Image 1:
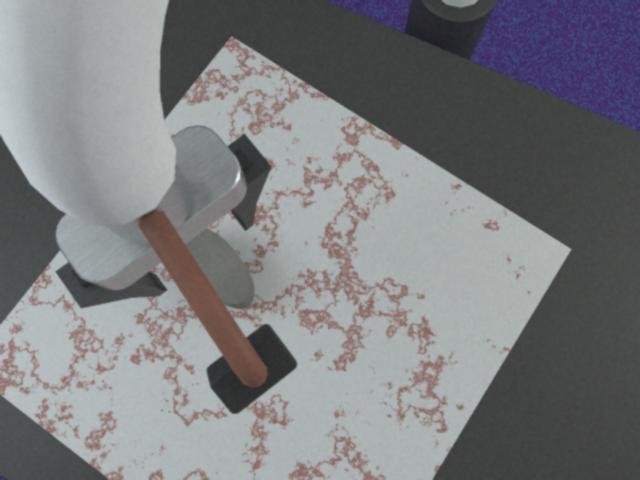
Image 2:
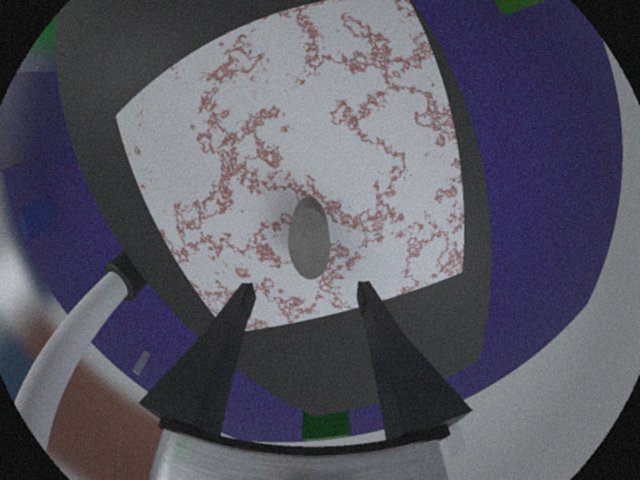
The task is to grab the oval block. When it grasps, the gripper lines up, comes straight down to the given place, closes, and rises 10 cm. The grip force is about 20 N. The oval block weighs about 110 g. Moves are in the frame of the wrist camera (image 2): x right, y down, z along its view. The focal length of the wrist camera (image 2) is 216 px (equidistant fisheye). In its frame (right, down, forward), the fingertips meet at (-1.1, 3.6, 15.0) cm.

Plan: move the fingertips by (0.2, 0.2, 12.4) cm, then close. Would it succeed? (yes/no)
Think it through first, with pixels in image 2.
Open fingertips: (284, 270) and (342, 269)
Their height above the table: 1.3 cm
Way in: clear.
The fingers overlap it by 2.8 cm from their tips.
They only catch its edge, so the first finger pushes it aside.
Answer: no
